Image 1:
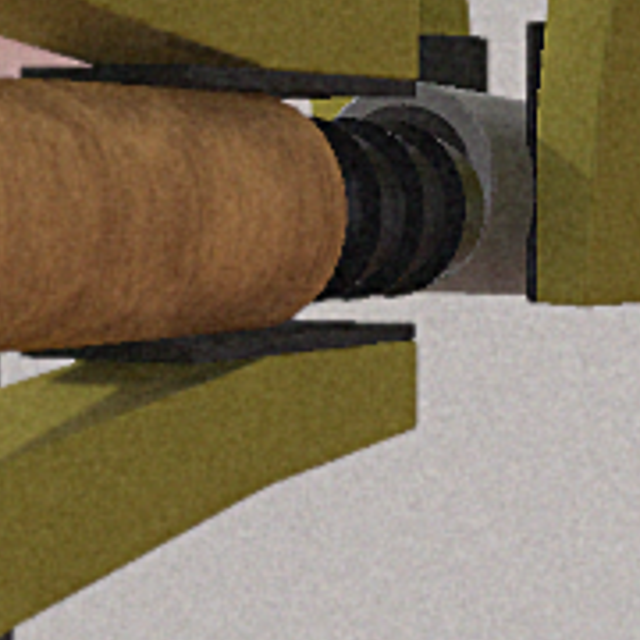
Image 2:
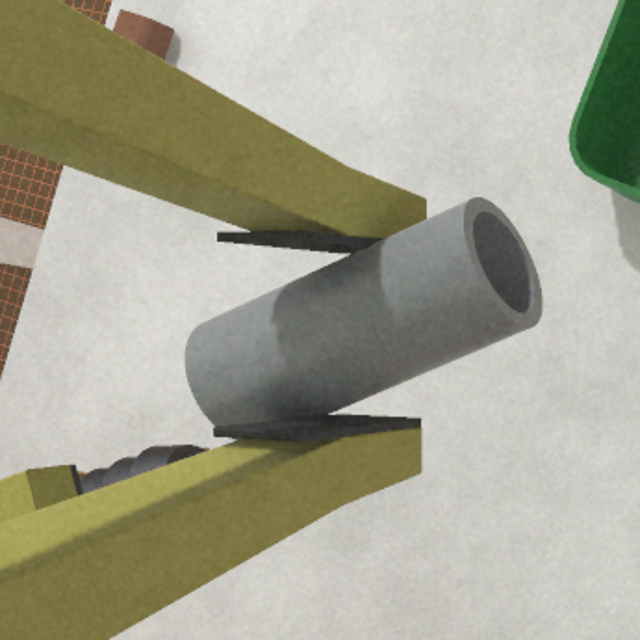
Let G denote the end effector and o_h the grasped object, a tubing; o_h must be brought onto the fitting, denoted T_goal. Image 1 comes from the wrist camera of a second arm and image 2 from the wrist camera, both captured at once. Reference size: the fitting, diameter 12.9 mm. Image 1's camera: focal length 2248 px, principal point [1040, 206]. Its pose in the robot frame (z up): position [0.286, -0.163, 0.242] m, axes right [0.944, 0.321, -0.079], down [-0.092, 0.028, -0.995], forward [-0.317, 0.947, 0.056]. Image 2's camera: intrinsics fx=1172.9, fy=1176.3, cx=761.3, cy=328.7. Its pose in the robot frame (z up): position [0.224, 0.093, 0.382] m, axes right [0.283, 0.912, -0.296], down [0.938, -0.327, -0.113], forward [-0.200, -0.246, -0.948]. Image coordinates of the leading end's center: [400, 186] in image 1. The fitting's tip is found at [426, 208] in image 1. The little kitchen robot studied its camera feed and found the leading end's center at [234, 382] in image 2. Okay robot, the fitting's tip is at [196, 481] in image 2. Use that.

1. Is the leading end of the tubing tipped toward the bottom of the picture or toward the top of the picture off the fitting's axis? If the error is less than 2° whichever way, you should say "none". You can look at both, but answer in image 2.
none
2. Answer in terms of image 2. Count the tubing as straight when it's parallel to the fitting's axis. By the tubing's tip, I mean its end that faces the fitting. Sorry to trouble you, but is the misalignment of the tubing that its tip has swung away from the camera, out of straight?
No
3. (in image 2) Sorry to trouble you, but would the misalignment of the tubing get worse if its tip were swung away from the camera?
No
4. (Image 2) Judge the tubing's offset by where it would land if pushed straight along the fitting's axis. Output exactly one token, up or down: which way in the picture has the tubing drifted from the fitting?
up
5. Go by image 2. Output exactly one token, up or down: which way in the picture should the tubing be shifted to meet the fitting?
down
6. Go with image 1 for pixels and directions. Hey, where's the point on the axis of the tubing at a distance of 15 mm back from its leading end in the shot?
[496, 195]
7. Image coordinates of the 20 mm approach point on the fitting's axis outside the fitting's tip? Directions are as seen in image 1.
[566, 205]
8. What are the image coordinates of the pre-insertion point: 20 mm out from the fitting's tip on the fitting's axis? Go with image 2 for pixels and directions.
[316, 434]
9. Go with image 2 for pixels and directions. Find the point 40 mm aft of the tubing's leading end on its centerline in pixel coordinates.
[498, 265]
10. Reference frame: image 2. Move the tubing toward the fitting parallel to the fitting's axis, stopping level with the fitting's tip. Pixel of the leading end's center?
[167, 409]
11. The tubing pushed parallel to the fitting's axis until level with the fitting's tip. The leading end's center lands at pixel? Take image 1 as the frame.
[311, 186]
